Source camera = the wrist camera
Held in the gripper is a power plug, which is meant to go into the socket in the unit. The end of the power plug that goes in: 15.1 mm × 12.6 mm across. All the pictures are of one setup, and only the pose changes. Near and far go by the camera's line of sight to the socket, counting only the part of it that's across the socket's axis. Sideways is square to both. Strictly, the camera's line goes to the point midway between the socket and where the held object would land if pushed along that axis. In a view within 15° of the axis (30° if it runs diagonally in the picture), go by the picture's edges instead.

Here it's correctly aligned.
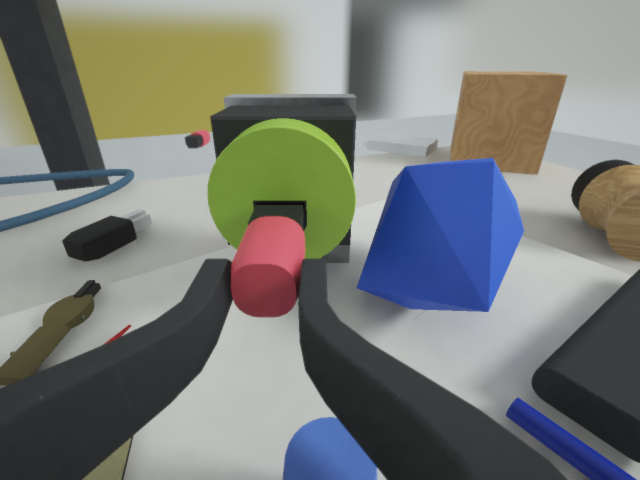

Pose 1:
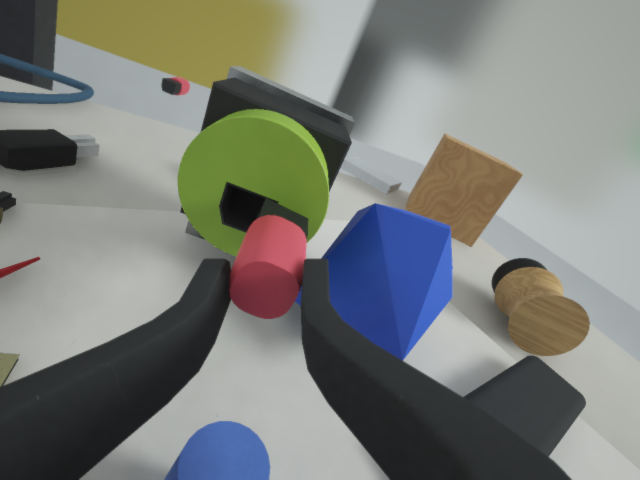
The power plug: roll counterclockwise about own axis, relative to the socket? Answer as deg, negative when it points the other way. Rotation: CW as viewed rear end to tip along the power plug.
-5
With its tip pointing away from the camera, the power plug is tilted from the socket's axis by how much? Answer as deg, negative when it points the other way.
1
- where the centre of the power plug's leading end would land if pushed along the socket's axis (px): (279, 223)

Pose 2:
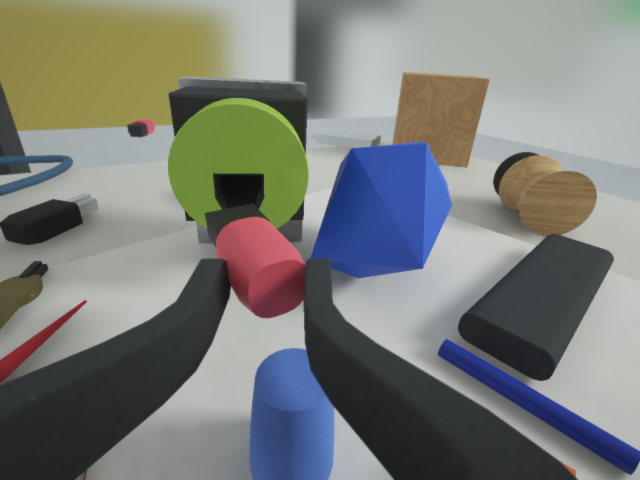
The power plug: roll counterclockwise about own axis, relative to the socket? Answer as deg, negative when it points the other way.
3
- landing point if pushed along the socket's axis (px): (235, 205)

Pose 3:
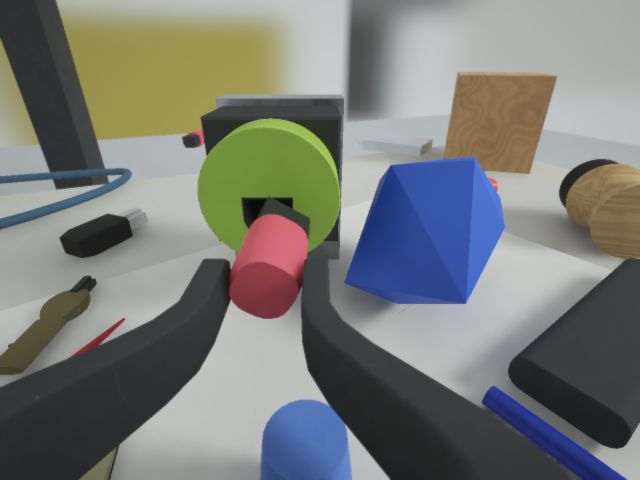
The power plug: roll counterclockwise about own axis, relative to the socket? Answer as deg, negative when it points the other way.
-31
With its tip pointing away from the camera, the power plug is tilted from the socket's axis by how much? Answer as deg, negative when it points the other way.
0
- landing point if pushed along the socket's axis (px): (282, 215)

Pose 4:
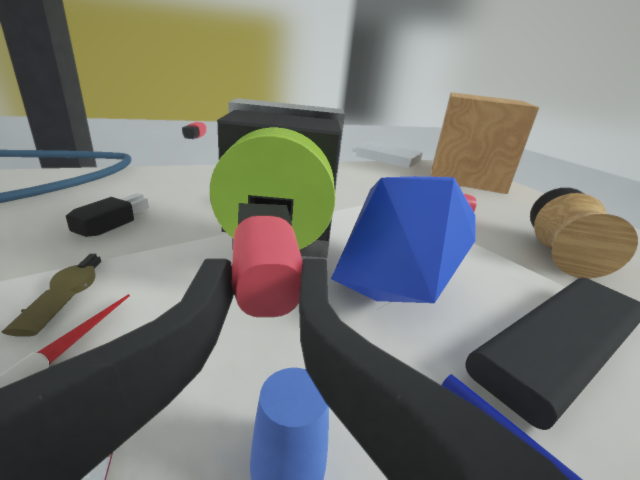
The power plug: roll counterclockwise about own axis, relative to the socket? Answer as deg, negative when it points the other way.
-2
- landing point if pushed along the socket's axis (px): (270, 198)

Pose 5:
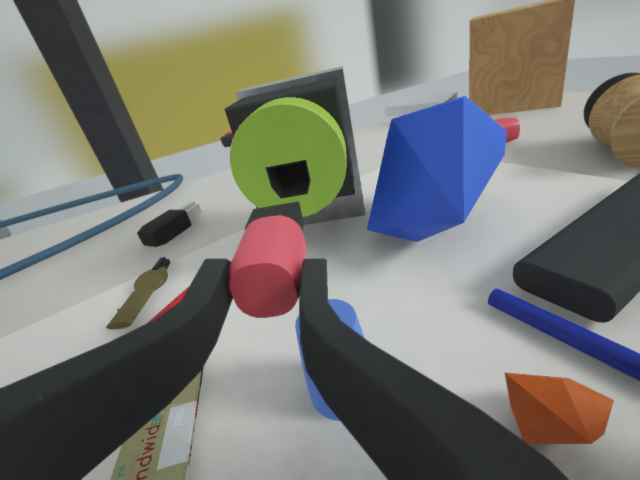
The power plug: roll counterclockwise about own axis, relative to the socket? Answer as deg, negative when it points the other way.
-1
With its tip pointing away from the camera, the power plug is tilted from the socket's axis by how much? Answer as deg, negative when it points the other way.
4
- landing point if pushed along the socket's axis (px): (294, 182)

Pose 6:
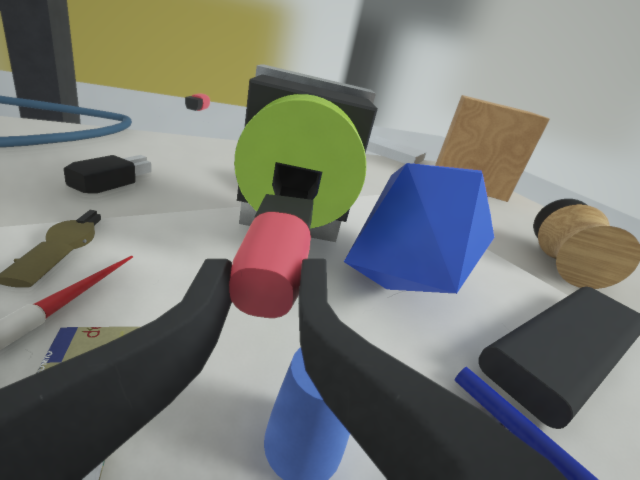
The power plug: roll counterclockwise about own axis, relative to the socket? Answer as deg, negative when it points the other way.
6
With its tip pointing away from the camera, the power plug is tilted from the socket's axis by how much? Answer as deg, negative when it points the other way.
-6
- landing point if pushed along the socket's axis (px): (293, 192)
